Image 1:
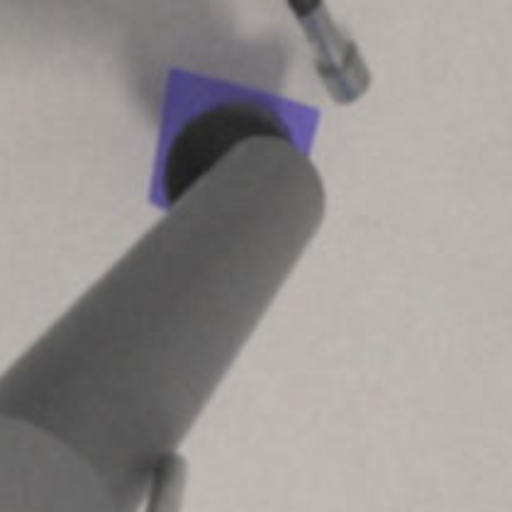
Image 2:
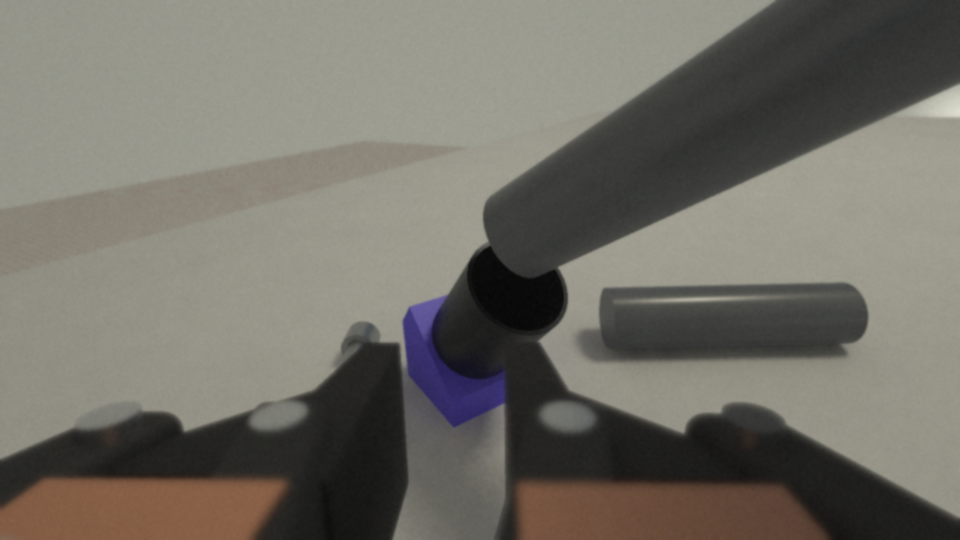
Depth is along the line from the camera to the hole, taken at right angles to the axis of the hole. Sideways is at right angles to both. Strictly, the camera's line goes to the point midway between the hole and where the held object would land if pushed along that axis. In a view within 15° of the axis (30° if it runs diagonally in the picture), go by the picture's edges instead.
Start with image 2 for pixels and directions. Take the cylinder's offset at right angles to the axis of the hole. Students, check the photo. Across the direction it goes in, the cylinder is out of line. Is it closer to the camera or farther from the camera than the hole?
Farther

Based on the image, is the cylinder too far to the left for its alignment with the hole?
Yes

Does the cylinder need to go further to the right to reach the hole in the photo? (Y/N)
Y

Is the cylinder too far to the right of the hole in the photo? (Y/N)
N

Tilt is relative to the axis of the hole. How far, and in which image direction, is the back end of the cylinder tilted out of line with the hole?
19° to the right

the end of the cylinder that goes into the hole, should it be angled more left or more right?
right
